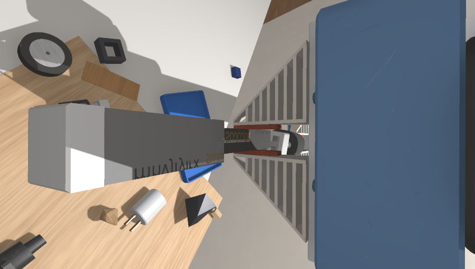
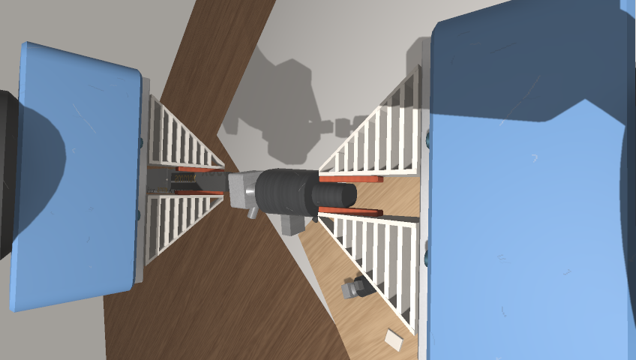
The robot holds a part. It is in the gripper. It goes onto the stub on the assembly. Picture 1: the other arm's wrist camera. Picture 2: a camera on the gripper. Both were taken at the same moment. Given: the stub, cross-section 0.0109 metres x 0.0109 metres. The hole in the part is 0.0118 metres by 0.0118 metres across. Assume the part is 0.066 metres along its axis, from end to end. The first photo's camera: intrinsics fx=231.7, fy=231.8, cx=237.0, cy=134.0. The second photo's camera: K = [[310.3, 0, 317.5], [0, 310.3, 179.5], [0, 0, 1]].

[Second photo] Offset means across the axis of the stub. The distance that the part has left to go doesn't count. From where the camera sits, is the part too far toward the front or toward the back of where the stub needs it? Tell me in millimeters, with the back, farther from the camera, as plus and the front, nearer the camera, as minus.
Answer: -1.5 mm

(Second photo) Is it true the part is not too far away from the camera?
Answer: Yes

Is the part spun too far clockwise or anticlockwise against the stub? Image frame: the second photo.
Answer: anticlockwise

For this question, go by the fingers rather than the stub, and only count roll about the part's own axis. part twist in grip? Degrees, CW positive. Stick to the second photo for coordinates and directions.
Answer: -9°

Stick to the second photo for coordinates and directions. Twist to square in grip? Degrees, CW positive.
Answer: +9°

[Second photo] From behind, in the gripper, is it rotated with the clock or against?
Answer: against

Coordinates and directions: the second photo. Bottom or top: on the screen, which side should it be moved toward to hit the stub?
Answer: top

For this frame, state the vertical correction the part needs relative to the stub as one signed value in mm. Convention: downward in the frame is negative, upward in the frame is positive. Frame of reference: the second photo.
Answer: +3.4 mm
